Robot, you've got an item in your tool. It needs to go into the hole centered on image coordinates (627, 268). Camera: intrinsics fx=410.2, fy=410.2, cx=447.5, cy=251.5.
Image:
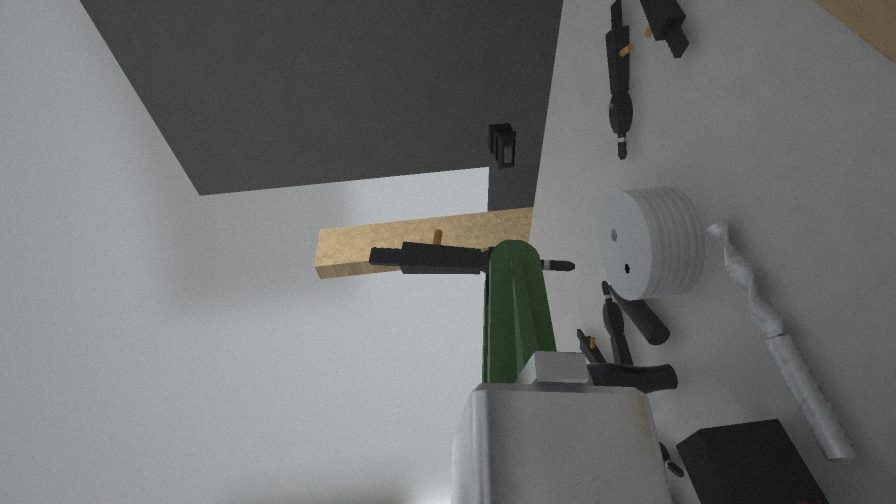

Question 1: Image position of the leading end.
[574, 266]

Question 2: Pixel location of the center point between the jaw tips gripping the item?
[509, 255]

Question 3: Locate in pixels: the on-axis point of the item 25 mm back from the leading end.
[500, 262]

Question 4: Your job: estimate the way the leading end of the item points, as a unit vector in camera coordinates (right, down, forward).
[0.99, 0.05, -0.15]

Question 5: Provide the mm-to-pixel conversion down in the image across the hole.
2.4

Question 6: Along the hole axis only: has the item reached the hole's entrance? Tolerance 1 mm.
No

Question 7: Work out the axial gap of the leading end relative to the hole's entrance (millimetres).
34 mm

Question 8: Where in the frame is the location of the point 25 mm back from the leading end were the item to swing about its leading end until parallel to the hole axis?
[501, 274]

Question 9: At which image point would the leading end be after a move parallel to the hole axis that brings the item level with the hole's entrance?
[671, 255]

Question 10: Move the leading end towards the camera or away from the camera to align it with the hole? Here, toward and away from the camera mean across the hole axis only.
Away

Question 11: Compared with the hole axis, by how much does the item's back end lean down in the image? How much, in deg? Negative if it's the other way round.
-9.7

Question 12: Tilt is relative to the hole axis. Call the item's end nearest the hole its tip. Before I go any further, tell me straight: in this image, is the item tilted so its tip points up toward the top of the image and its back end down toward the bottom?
No

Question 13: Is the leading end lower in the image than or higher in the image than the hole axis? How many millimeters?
Higher, 3 mm

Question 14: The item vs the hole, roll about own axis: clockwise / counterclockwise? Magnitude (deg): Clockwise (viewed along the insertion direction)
Unclear from this view: probably between 33.0° clockwise and 8.0° counterclockwise. A closer look or another angle would help.

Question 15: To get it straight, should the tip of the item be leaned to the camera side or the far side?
Lean it 10.4° to the far side.

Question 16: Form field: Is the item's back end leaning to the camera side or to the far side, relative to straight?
The back end leans 10.4° to the far side.

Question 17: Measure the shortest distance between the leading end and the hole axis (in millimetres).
33 mm
